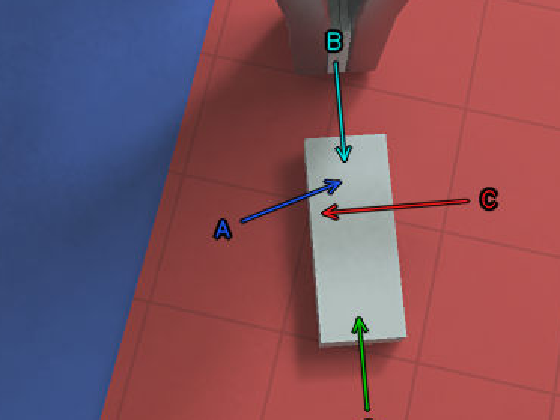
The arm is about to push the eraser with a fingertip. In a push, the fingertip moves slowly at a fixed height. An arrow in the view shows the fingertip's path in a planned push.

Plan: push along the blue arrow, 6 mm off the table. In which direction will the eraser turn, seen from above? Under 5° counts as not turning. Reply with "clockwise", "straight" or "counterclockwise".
clockwise

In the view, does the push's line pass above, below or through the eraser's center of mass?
Above it

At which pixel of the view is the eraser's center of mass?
(352, 240)

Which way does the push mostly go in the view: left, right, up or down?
right

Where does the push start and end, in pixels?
From (242, 221) to (338, 182)
